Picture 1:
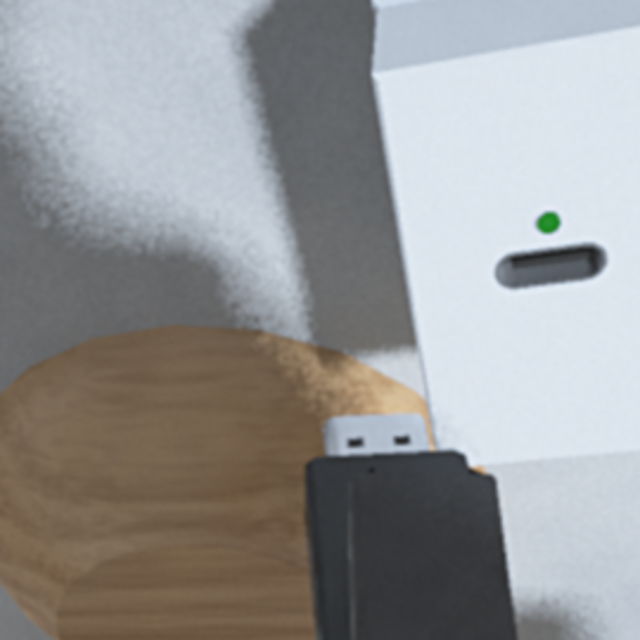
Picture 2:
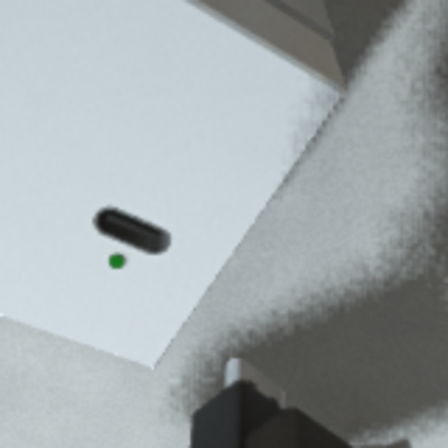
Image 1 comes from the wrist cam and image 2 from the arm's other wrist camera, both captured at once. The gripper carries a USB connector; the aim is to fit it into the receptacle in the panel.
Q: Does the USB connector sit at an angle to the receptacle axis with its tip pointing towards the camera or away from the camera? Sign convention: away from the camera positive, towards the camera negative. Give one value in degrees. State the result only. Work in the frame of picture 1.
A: 1

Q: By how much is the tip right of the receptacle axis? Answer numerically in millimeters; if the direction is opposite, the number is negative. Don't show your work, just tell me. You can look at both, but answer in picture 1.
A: -14.7

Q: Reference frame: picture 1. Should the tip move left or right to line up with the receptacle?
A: right

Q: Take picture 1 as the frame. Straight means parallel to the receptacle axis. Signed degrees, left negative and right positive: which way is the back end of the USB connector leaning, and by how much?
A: +9°

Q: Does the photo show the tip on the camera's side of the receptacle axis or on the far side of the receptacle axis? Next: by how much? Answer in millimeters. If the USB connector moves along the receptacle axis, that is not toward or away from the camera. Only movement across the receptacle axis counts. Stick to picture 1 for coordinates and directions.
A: far side, 1.2 mm

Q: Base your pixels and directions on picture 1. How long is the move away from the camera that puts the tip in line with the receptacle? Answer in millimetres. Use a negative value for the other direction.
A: -1.2

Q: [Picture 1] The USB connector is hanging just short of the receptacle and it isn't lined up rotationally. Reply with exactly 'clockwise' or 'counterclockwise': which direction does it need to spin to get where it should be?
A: counterclockwise
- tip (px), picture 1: [373, 424]
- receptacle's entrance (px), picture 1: [550, 266]
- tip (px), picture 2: [255, 379]
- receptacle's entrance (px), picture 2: [132, 231]
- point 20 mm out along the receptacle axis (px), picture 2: [140, 353]
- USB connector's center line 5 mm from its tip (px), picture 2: [254, 410]
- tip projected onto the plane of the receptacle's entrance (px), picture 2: [237, 277]
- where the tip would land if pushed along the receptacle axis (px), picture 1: [382, 286]
